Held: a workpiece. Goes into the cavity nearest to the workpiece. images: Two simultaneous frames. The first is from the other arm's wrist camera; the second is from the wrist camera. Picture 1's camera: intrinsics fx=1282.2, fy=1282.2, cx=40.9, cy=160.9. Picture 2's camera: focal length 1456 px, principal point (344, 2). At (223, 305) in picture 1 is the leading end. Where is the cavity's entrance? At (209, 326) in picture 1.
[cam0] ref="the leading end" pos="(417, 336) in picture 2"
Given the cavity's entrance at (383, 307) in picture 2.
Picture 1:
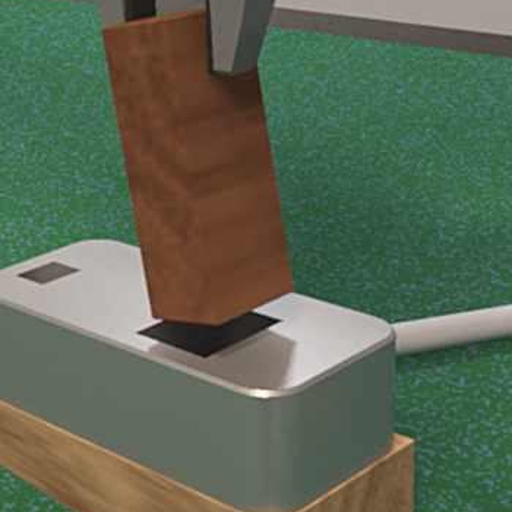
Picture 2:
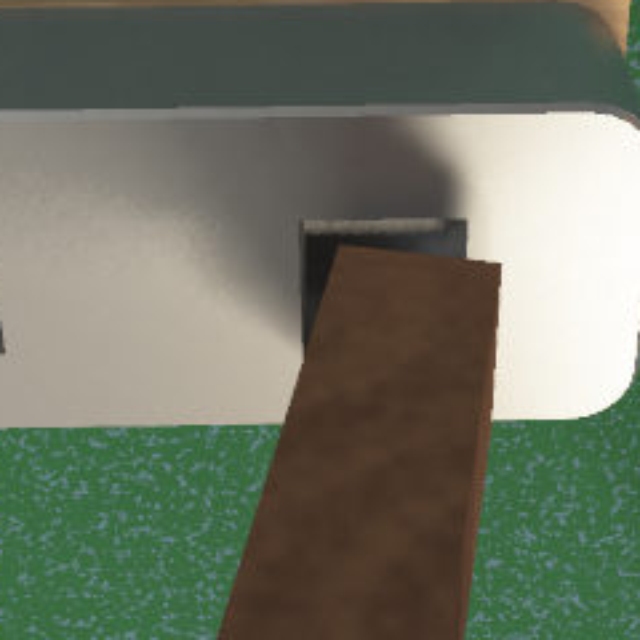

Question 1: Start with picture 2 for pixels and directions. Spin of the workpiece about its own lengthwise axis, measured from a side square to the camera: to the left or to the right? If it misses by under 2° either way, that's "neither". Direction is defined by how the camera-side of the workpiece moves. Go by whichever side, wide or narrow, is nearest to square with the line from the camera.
Left
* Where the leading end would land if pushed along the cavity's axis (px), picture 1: (223, 331)
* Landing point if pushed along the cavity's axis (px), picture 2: (414, 305)
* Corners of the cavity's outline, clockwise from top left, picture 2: (298, 220), (468, 218), (462, 387), (303, 390)
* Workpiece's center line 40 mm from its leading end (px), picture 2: (358, 614)
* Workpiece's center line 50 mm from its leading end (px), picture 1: (183, 71)

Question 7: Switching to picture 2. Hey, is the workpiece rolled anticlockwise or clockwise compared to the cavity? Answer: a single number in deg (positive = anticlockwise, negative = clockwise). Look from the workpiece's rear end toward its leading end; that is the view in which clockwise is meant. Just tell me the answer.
-1
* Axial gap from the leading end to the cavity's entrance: 6 mm
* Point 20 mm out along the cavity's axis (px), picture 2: (389, 425)

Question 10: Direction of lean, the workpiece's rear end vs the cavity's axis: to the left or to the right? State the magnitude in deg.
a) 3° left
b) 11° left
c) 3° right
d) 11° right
b

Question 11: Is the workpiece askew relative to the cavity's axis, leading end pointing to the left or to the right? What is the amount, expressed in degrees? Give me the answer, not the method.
Right, 11°
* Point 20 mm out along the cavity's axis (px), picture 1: (207, 237)
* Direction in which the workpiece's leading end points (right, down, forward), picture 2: [0.18, -0.44, 0.88]

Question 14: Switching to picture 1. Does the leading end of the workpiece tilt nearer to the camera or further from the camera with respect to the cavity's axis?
Nearer

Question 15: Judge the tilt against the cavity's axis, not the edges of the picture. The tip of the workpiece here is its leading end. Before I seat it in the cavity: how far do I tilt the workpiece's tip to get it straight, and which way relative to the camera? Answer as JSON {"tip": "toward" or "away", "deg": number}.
{"tip": "away", "deg": 7}
